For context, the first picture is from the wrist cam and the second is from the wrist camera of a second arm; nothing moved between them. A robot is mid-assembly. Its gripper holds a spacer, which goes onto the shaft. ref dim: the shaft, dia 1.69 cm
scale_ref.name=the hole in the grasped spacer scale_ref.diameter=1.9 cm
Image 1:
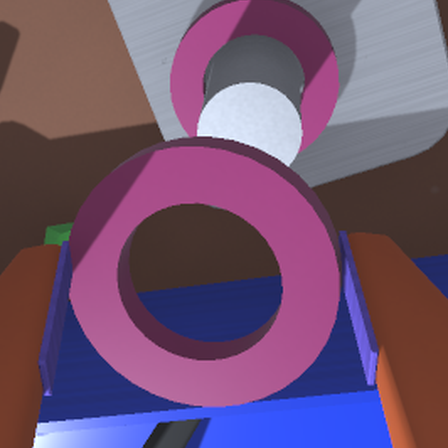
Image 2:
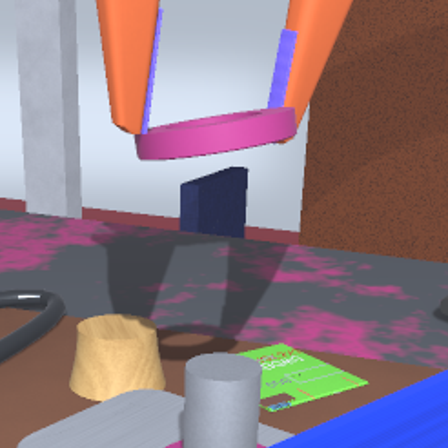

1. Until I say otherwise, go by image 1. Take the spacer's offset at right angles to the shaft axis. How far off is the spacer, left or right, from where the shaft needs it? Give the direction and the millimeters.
3.5 mm left
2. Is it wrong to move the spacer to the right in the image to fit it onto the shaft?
No
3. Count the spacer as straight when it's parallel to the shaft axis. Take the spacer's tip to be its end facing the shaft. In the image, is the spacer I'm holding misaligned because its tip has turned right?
Yes
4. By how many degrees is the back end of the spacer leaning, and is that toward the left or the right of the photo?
8°, toward the left.
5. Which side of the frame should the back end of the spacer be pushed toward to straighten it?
Right
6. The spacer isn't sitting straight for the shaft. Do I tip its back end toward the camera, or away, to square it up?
Away
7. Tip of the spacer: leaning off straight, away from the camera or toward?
Away
